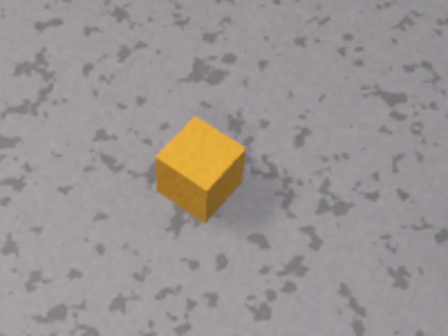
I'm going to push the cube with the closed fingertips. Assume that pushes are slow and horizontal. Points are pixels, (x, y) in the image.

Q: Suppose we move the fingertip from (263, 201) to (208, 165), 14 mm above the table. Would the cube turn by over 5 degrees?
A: Yes
